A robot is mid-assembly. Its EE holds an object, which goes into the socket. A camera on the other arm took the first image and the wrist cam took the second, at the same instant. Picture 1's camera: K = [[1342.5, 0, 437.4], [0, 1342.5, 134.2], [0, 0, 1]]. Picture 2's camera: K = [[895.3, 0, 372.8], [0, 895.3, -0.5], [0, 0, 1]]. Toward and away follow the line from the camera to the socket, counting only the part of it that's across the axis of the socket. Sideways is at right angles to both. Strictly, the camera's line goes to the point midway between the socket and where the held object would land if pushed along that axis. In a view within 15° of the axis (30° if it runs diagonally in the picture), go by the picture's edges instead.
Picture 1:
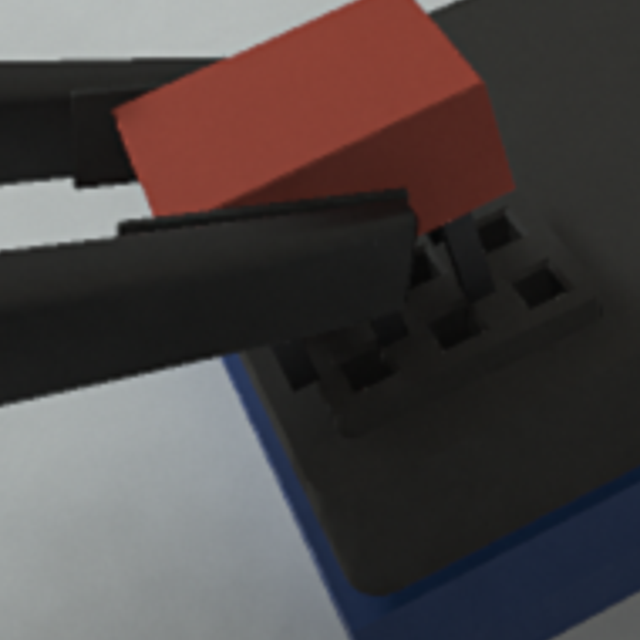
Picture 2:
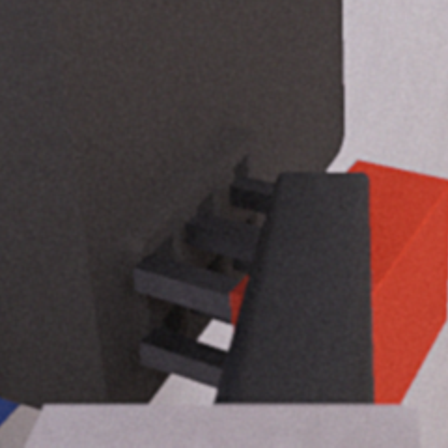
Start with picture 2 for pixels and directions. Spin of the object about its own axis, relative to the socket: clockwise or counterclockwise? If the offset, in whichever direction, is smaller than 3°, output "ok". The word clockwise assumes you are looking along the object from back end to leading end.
ok
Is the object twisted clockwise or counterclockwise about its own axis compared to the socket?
clockwise
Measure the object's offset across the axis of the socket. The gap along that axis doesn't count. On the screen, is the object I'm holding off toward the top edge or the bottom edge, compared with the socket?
bottom
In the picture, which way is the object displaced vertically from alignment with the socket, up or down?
Down
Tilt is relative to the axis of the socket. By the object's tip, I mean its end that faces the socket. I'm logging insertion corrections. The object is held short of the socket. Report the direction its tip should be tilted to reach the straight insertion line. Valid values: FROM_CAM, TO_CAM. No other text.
TO_CAM
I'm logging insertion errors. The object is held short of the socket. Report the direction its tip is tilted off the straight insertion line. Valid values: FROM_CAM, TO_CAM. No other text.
FROM_CAM
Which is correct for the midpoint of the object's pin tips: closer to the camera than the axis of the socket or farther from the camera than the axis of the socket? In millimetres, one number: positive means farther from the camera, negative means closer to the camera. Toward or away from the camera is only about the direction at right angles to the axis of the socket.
-7
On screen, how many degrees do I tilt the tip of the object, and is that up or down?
3°, down
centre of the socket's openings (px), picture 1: [433, 295]
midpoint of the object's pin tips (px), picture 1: [374, 301]
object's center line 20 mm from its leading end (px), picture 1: [327, 188]
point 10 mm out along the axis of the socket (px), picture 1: [418, 237]
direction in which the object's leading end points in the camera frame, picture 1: [0.24, 0.74, 0.63]
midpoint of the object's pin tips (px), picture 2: [194, 262]
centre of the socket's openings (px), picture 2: [211, 246]
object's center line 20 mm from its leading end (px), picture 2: [313, 296]
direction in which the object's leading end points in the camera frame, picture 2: [-0.92, -0.13, 0.38]
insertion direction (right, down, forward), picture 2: [-0.94, -0.11, 0.31]
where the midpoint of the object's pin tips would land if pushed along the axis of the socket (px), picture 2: [187, 261]
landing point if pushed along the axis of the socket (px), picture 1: [376, 308]
